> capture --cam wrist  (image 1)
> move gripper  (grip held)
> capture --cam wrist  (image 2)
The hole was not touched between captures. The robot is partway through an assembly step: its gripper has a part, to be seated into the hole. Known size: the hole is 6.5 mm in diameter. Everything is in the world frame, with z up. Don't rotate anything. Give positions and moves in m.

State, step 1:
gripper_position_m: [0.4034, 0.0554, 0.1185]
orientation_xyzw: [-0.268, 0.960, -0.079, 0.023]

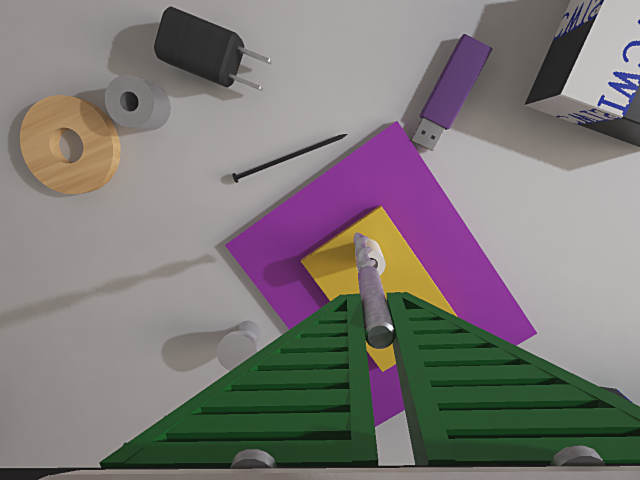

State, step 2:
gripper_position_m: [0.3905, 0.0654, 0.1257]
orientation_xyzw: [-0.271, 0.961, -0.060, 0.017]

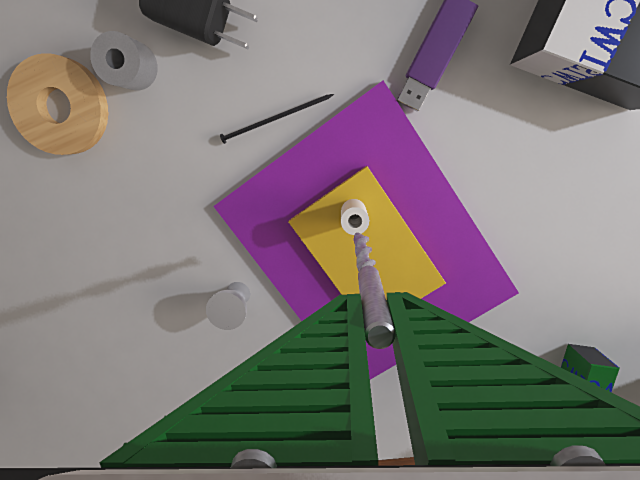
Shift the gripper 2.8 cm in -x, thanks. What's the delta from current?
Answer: [-0.0280, 0.0000, 0.0000]
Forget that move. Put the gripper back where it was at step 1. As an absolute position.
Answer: [0.4034, 0.0554, 0.1185]
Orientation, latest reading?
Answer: [-0.271, 0.961, -0.060, 0.017]
